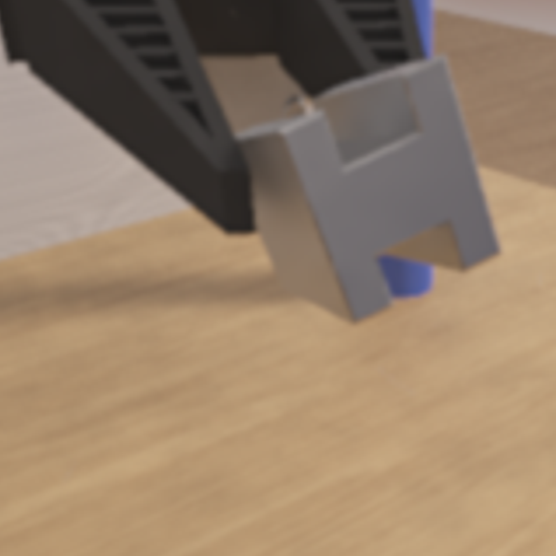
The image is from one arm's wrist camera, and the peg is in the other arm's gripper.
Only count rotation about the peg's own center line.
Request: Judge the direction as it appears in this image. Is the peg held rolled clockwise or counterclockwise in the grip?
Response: counterclockwise
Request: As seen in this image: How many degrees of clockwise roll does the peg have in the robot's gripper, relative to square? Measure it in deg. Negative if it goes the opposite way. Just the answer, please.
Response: -18
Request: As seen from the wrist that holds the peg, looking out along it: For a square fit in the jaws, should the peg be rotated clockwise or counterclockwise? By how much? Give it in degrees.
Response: 18 deg counterclockwise
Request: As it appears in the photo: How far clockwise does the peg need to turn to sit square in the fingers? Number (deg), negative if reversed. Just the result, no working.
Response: 18
